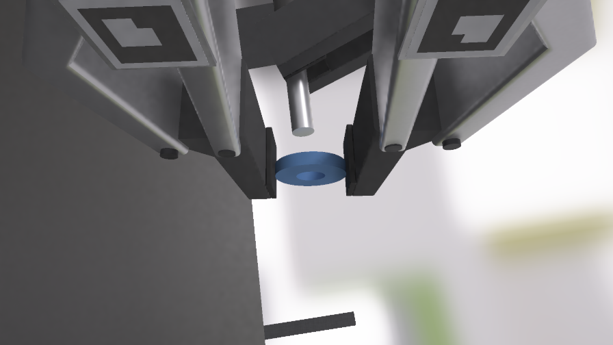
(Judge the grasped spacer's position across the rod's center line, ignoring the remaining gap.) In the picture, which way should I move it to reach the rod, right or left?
left
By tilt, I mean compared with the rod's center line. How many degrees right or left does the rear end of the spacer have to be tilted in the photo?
5° right.
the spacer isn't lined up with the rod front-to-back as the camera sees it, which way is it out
back, away from the camera
